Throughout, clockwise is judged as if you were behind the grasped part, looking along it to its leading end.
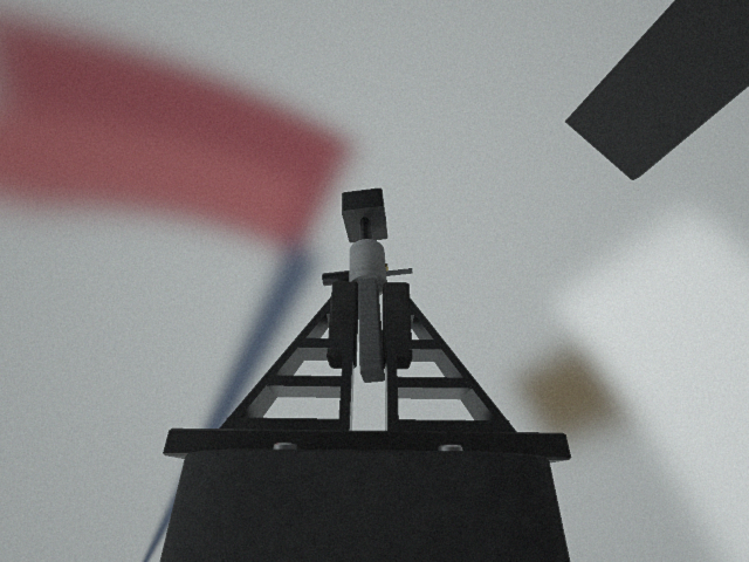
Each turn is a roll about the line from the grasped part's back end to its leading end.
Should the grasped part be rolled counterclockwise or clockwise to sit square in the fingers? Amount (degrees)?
7.9° clockwise
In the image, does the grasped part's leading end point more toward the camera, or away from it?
away
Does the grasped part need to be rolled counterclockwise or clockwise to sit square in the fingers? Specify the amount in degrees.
7.9° clockwise
